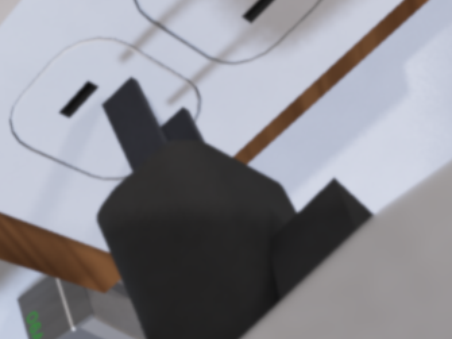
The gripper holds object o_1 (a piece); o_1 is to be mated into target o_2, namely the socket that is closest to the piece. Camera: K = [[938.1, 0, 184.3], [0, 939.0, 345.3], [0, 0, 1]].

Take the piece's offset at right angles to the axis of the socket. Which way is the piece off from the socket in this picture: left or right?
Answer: right
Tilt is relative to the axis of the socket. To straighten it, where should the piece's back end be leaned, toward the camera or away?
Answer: It should be leaned toward the camera.
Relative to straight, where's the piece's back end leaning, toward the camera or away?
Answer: It's leaning away from the camera.
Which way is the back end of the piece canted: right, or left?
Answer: It's canted right.
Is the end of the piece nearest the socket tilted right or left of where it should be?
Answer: left
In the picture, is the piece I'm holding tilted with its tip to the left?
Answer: Yes
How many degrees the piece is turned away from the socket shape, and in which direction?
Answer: 3.1° clockwise
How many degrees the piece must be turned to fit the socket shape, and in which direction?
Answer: 3.1° counterclockwise
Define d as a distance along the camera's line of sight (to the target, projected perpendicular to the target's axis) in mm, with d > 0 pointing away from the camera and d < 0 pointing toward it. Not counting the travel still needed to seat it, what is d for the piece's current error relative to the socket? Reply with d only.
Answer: -2.5
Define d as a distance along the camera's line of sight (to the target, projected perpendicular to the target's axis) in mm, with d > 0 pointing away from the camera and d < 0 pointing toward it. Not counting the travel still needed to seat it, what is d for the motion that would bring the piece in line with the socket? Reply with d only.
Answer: 2.5
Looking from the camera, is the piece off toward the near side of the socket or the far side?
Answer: Near side
